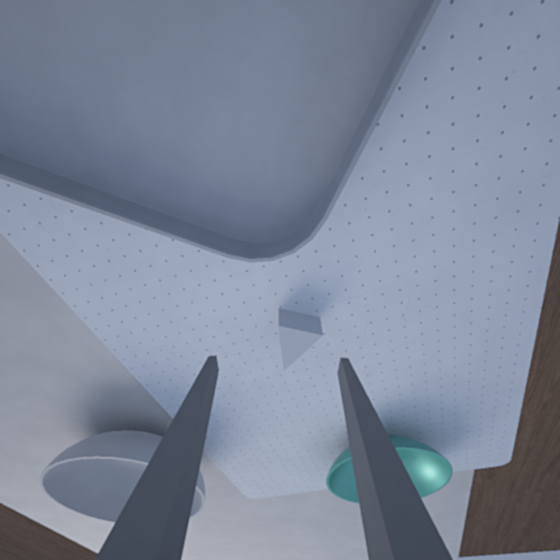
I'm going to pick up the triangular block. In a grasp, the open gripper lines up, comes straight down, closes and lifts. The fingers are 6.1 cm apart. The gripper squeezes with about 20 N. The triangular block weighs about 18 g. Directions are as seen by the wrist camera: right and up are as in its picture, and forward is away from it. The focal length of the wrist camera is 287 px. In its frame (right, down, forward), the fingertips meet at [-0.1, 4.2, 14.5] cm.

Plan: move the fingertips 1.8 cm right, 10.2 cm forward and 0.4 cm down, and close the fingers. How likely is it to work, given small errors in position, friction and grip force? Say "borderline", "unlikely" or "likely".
likely

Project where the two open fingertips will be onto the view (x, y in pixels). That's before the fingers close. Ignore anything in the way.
[264, 333] and [335, 334]
